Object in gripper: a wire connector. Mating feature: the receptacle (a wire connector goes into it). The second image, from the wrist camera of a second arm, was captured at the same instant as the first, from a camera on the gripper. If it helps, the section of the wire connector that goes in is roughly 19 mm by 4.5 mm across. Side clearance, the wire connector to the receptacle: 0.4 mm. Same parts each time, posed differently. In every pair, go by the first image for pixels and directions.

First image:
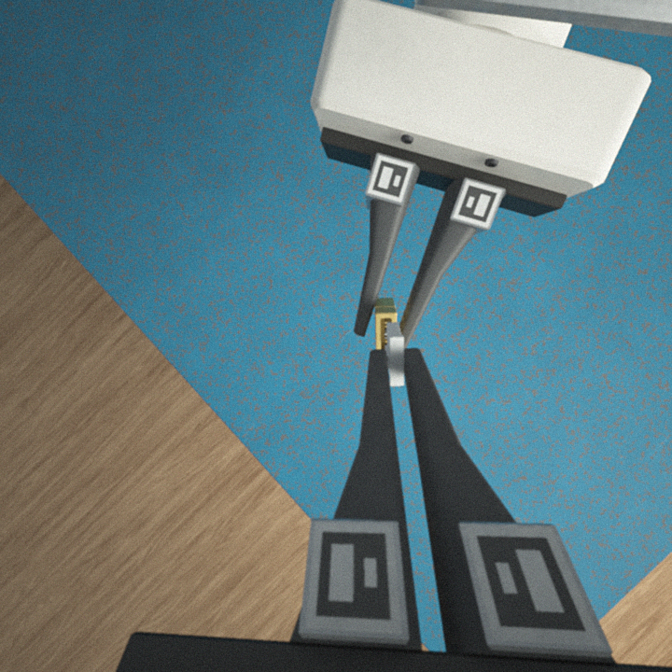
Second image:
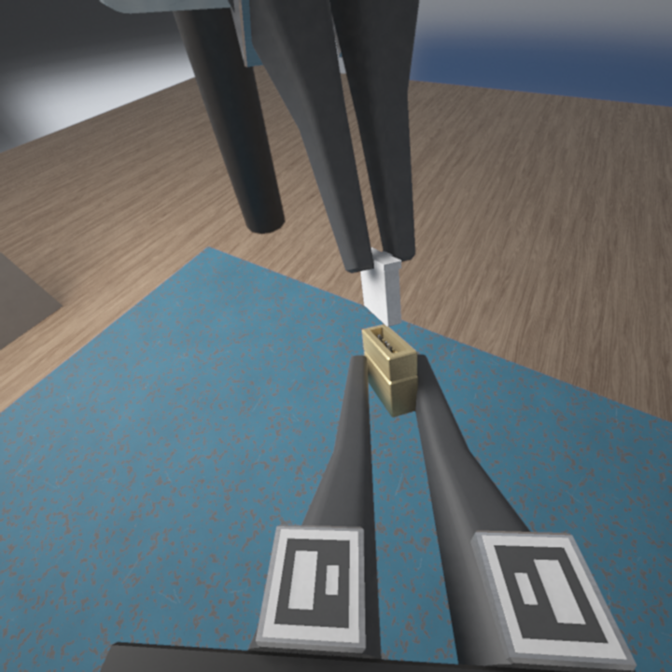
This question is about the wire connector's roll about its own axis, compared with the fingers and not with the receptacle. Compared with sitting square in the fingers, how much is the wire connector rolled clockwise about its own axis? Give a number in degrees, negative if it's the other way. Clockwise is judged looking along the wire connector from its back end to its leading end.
0

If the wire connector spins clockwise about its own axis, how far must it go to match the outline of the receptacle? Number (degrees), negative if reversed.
1

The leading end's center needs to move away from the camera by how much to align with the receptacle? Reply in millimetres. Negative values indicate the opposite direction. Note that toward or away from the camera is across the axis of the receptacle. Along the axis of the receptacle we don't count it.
2.3

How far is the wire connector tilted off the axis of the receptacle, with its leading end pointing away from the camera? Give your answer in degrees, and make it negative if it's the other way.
2

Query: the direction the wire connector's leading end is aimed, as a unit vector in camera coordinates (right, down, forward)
[0.08, -0.38, 0.92]

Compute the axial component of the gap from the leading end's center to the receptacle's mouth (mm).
10.7 mm

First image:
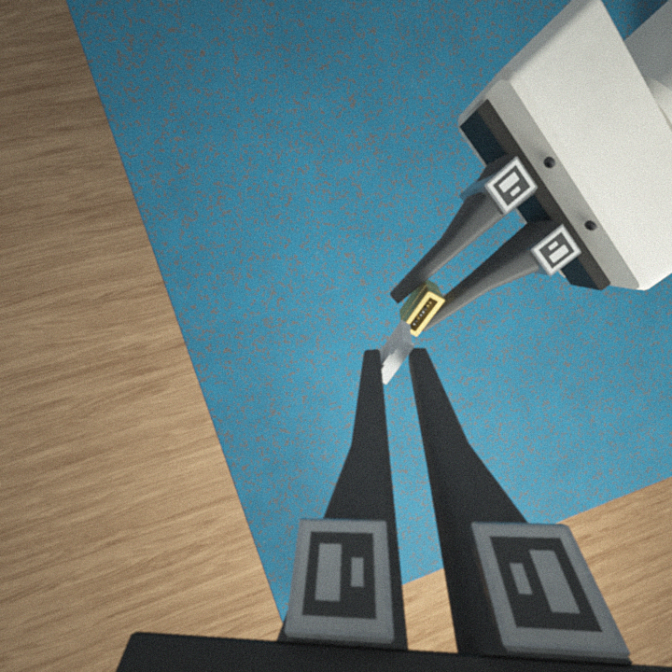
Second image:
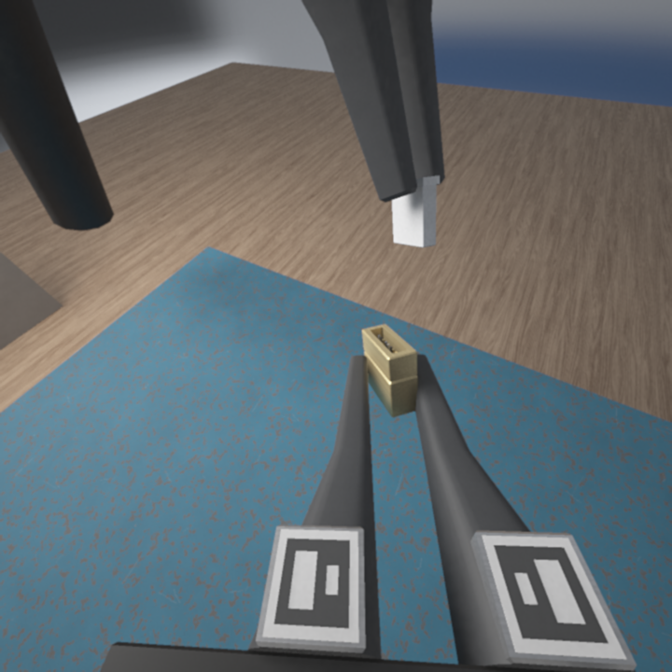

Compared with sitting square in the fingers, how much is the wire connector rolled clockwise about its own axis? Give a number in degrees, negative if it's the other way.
30

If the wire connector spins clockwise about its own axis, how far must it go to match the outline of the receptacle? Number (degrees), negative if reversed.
2

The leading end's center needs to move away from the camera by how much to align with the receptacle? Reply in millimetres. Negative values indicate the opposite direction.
4.5

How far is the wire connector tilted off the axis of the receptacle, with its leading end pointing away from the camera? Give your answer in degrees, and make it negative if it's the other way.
-1

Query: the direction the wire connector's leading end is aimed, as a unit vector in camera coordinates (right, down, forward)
[0.17, -0.49, 0.86]

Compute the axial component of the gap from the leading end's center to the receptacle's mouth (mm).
28.5 mm

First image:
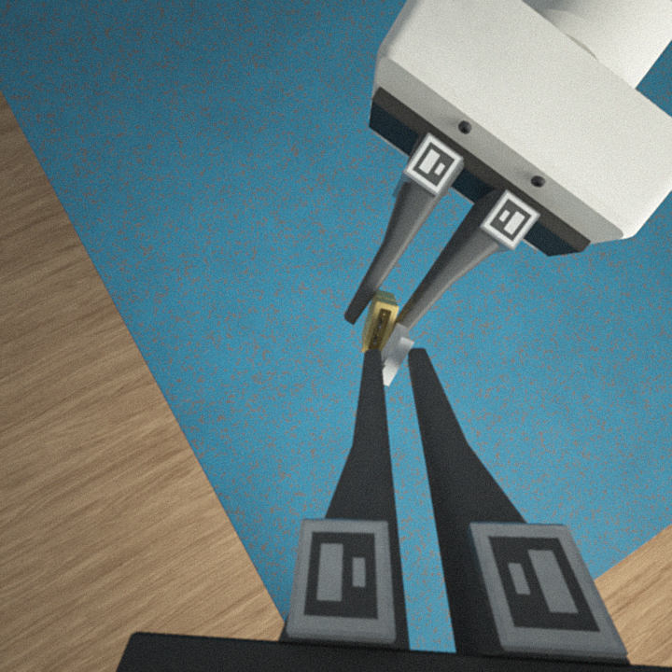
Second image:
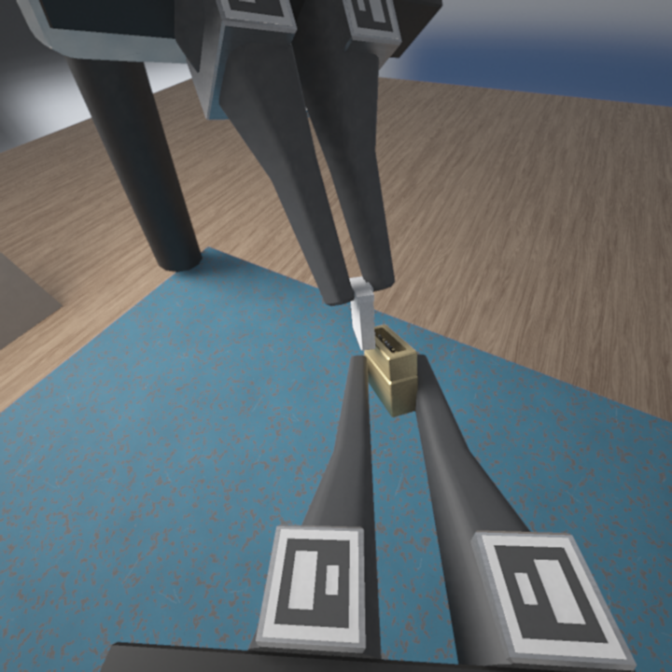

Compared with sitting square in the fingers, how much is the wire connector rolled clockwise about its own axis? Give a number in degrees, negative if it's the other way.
28

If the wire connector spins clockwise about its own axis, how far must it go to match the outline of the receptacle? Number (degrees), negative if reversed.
-10

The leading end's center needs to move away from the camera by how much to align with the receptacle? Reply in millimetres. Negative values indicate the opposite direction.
-6.8

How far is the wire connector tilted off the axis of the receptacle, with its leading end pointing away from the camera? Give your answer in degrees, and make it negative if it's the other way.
1

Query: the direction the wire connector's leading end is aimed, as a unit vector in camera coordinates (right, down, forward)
[0.11, -0.36, 0.93]

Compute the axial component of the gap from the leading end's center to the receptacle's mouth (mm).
0.5 mm

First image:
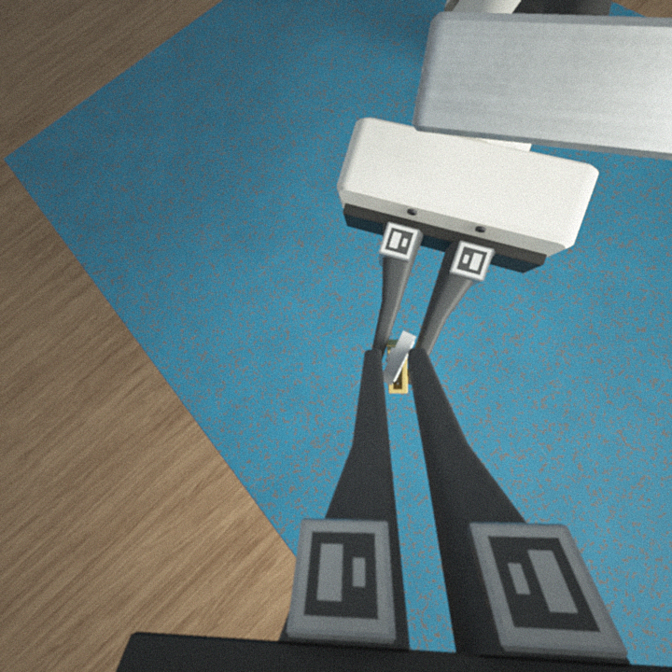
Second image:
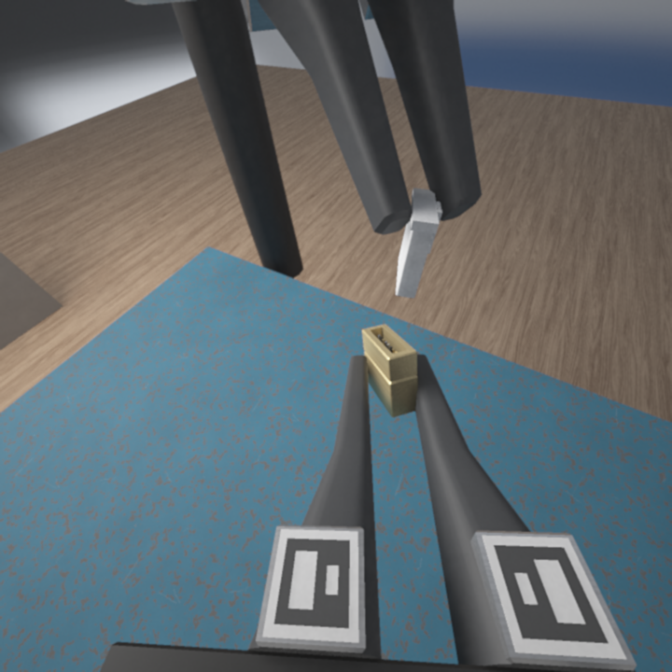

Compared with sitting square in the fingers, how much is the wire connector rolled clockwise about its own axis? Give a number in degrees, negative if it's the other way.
29

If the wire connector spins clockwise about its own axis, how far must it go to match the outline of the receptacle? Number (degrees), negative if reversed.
-27

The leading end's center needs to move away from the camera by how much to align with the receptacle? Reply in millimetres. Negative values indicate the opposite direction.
14.8

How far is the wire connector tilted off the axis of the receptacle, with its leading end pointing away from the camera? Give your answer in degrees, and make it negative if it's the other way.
21

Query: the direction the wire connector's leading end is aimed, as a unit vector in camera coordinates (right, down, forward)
[0.25, 0.11, 0.96]

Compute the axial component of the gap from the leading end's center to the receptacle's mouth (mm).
24.8 mm

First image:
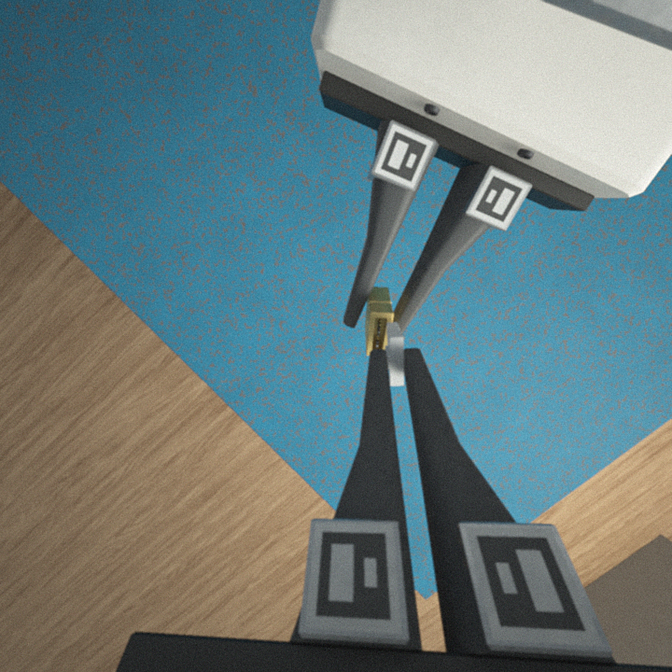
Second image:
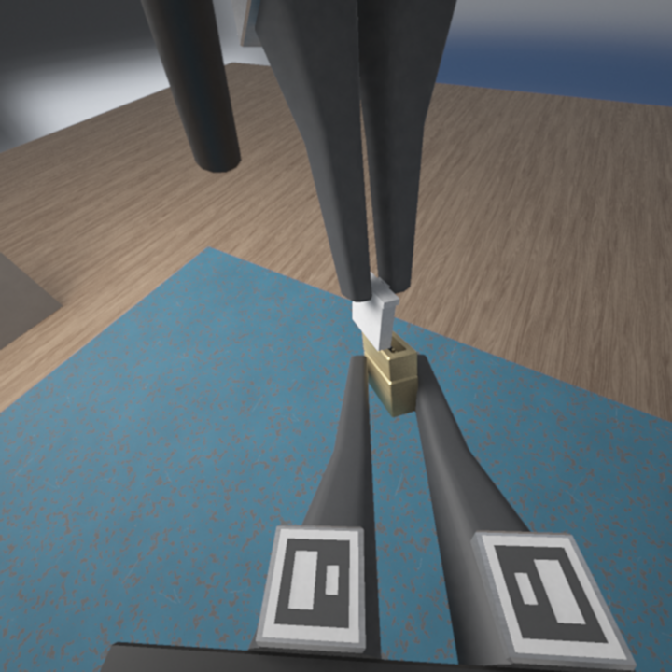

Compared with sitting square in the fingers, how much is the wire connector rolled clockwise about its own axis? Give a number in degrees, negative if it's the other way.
0

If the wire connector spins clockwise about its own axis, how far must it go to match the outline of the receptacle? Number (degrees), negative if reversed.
6

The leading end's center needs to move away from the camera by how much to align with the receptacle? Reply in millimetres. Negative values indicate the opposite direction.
-1.7

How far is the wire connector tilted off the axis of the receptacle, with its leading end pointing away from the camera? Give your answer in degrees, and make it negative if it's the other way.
15

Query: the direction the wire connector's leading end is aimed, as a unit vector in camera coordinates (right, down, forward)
[0.08, -0.38, 0.92]

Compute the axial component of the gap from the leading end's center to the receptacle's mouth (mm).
3.7 mm

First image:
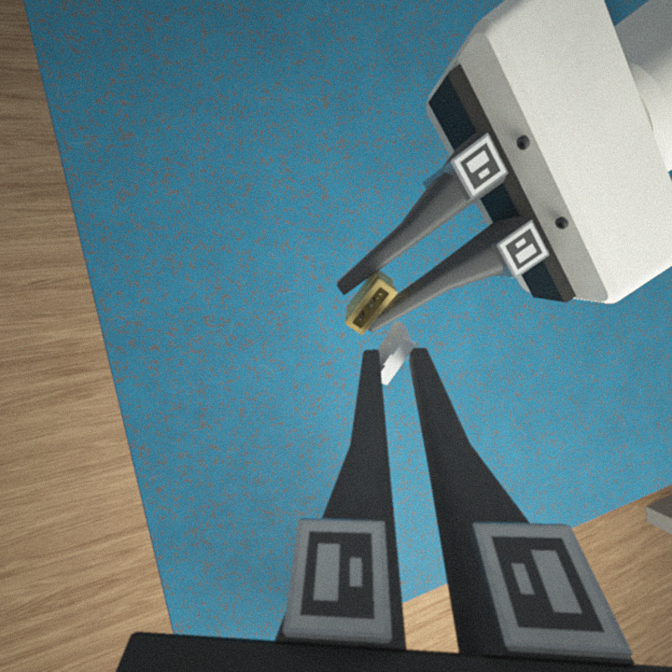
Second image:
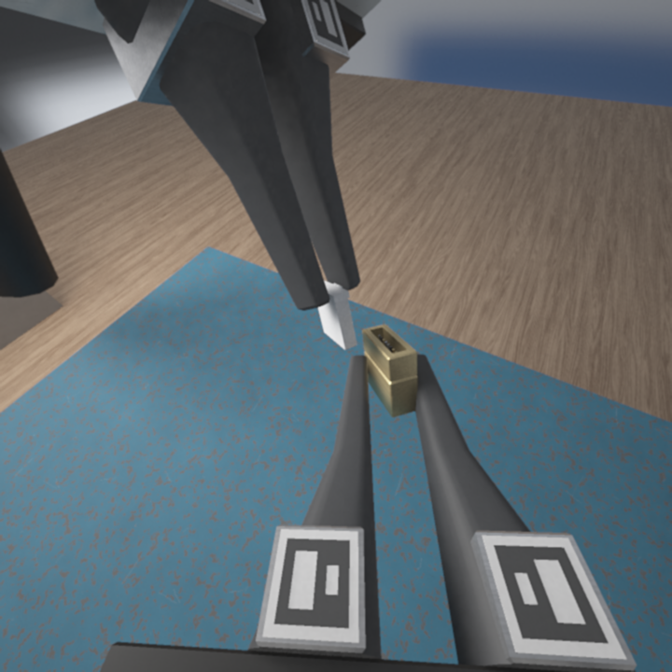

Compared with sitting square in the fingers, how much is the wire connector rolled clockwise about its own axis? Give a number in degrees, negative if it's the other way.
31

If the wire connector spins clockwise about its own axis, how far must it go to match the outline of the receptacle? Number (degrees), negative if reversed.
8

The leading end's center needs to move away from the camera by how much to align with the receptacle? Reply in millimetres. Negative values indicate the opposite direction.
-15.2

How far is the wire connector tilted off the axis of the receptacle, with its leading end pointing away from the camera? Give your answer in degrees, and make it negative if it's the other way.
-4

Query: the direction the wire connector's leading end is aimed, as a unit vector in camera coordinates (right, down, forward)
[0.03, -0.46, 0.89]

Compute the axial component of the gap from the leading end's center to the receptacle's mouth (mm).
1.2 mm
